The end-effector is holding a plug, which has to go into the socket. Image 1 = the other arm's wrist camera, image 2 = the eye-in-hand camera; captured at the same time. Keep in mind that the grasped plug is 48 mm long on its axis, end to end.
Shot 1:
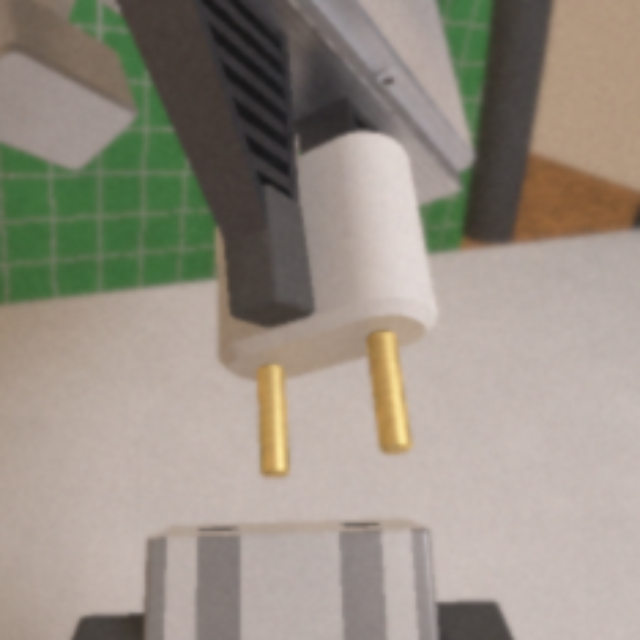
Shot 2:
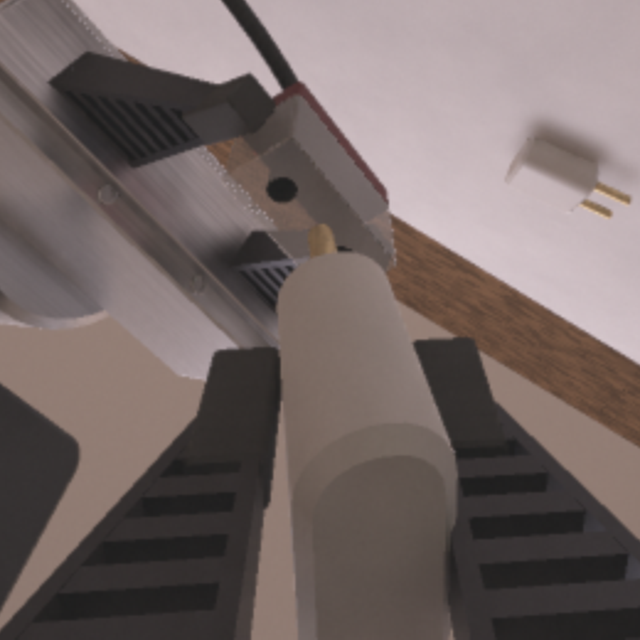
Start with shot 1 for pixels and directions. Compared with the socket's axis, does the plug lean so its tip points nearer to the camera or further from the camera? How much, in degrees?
12° nearer
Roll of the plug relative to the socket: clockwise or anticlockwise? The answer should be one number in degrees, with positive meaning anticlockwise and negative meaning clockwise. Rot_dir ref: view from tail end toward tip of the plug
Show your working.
Across its tip, its midline runs from [263, 478] to [411, 448]
Matched to the socket, that would run from [247, 470] to [417, 459]
So it's rolled about 34° clockwise
Final answer: -34
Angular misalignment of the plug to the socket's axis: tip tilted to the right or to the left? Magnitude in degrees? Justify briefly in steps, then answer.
Tip at [332, 464]
30 mm back along its center line: [316, 272]
If it were straight, that would be at [324, 255]
The difference has a component of 8.0 px to the left
At about 6.53 px/mm, that's 8.0 / 6.53 = 1.2 mm
Its tail end leans asin(1.2 / 30) = 2° that way, so its tip points to the right
Final answer: 2° right
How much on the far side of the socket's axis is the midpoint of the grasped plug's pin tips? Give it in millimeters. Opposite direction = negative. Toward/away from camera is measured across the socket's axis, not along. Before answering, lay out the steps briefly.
Shot 1: tip at [332, 464], socket at [289, 526]
Shot 2: tip at [321, 282], socket at [312, 225]
Let g be the gap along the axis, d the offset away from shot 1's camera, and s the offset to the right in shot 1
s ≈ 6.1 mm
In shot 1 it looks 7.7 mm out along the axis: 1.0 g + 0.09 d = 7.7
In shot 2 it looks 2.3 mm across the axis (right is positive): 0.8 d + 0.6 s = 2.3
Solving: g = 7.9 mm, d = -1.7 mm
Final answer: -1.7
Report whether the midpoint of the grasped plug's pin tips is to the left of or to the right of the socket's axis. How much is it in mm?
6.1 mm right
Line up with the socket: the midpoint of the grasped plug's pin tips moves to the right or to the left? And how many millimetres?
6.1 mm left
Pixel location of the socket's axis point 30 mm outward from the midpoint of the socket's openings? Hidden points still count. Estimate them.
[285, 311]
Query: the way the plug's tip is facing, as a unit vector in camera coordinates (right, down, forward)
[0.07, 0.88, -0.47]
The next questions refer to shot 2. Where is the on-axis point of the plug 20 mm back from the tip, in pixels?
[338, 367]
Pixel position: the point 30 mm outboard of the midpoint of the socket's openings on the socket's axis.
[301, 368]
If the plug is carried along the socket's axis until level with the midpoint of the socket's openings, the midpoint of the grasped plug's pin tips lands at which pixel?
[322, 250]
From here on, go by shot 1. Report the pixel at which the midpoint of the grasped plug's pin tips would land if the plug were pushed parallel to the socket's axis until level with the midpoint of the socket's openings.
[335, 526]
